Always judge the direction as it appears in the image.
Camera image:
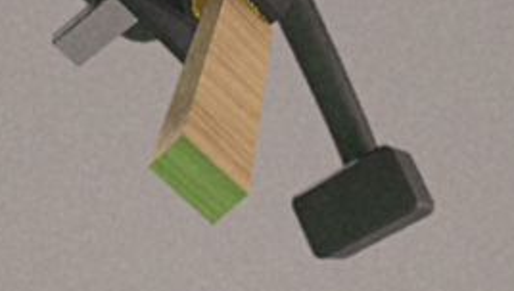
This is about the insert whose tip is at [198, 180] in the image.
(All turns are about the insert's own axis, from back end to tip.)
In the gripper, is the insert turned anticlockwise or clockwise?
anticlockwise

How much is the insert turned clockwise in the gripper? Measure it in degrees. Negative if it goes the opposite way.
-7
